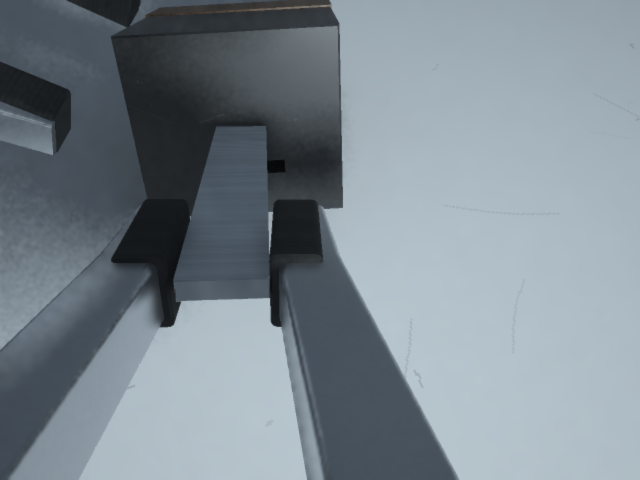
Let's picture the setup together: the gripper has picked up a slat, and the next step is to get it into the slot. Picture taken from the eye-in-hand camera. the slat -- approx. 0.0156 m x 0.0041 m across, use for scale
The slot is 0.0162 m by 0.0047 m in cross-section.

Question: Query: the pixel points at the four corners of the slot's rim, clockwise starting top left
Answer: x=237, y=162, x=284, y=159, x=285, y=172, x=239, y=174

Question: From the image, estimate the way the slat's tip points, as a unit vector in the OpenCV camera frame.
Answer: [-0.08, -0.46, 0.89]

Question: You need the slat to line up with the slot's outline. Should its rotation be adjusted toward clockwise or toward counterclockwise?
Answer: It should be adjusted toward counterclockwise.

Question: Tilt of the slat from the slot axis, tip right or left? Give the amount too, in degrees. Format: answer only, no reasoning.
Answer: 3° left

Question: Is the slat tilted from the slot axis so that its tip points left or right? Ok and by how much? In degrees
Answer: 3° left

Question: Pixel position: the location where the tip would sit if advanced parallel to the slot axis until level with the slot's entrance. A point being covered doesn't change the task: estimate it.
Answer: x=243, y=125

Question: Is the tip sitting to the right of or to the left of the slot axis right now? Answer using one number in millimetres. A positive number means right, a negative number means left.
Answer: -8.6

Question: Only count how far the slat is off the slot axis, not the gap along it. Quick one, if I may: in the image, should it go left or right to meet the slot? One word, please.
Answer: right

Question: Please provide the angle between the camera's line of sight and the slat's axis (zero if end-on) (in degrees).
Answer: 17

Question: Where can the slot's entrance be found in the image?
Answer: x=261, y=167

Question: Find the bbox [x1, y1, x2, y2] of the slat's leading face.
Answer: [216, 125, 266, 139]

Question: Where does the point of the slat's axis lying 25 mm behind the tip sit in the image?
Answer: x=238, y=158

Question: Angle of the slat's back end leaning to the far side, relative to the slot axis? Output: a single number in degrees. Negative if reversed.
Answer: -3

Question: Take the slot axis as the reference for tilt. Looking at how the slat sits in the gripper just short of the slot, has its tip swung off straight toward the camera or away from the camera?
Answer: Its tip has swung 3° away from the camera.

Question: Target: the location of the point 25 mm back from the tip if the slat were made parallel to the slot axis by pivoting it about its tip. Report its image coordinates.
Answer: x=233, y=162

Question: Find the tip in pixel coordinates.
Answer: x=241, y=132

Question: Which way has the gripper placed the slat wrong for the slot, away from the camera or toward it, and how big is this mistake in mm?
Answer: Toward the camera, 13.4 mm.

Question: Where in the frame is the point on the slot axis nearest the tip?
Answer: x=260, y=176

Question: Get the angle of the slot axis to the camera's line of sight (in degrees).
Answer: 23
